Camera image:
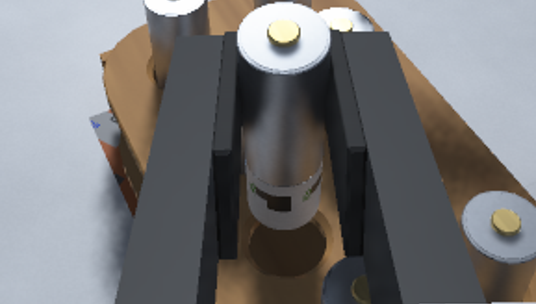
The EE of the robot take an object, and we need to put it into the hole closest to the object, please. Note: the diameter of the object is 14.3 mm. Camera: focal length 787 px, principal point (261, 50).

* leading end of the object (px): (283, 198)
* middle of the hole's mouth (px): (287, 238)
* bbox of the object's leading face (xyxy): [247, 166, 319, 231]
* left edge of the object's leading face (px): (247, 197)
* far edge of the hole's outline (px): (287, 204)
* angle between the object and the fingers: 64 degrees
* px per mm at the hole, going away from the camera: 4.4
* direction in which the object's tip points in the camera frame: [0.02, 0.63, 0.78]
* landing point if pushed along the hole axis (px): (283, 218)
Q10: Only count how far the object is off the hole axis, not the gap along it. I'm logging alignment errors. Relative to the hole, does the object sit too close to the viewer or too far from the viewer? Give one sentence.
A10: It sits too far from the viewer.
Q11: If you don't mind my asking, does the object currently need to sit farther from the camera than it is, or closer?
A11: closer
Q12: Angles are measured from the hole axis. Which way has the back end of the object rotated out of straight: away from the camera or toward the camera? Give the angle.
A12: Toward the camera, 6°
